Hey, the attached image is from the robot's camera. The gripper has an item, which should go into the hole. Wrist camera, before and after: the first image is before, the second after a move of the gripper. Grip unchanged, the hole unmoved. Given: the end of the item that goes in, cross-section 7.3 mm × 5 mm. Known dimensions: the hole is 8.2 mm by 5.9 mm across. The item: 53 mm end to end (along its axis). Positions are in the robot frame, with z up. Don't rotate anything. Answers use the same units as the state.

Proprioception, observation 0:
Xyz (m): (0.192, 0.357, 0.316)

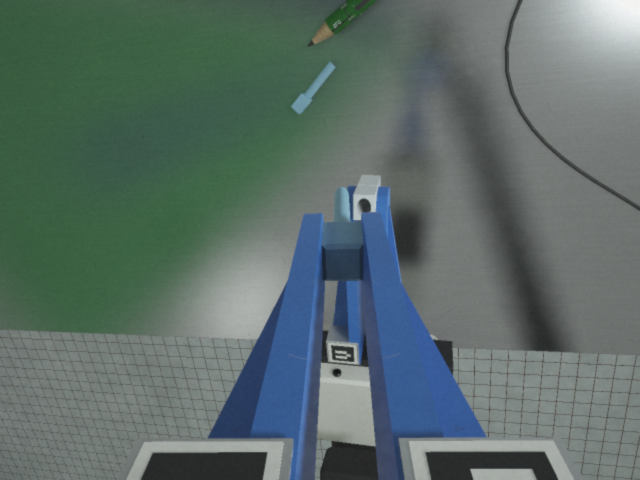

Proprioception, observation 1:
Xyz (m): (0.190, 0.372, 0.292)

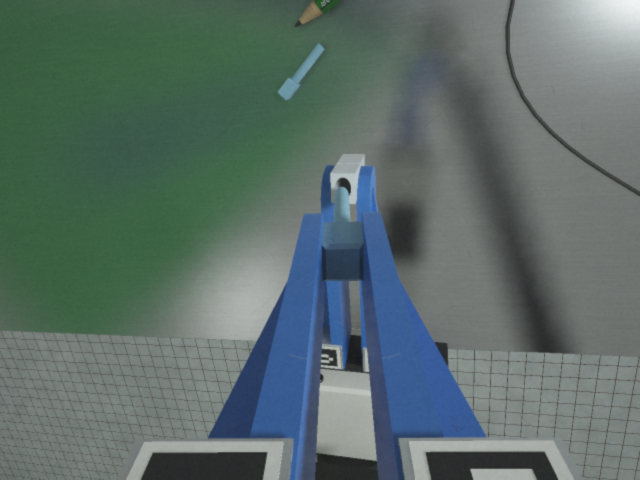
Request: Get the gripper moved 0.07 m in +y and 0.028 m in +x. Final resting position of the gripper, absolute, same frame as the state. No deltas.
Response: (0.218, 0.442, 0.292)
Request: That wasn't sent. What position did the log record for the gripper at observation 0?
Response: (0.192, 0.357, 0.316)
